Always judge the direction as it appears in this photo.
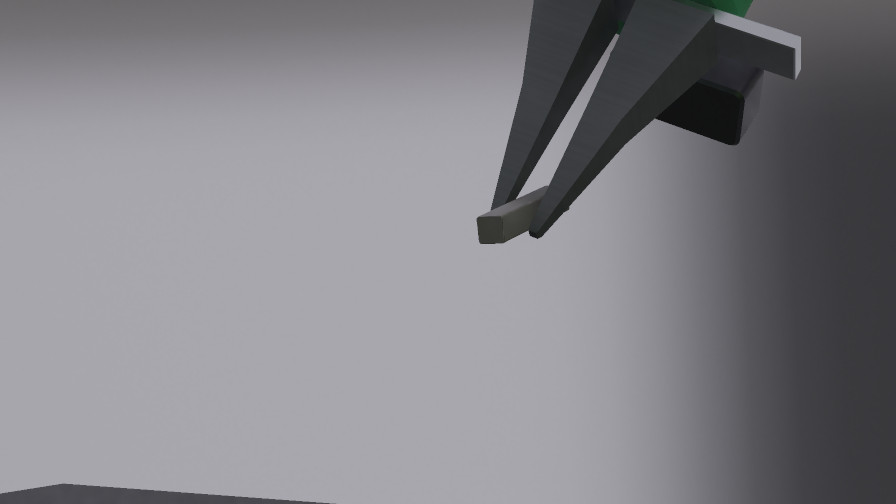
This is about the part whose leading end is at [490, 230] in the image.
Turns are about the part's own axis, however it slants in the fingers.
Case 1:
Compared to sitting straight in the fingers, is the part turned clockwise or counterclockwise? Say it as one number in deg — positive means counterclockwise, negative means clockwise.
23
